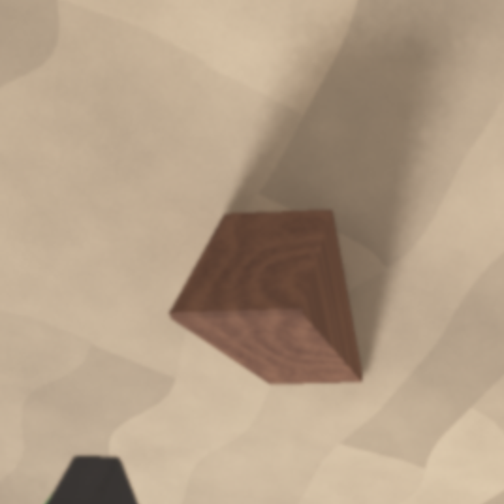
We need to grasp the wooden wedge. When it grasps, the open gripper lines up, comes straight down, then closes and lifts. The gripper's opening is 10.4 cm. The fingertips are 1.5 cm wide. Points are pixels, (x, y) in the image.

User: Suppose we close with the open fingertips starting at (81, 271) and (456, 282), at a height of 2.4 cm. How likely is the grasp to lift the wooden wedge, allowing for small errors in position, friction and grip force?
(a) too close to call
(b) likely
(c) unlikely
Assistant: b
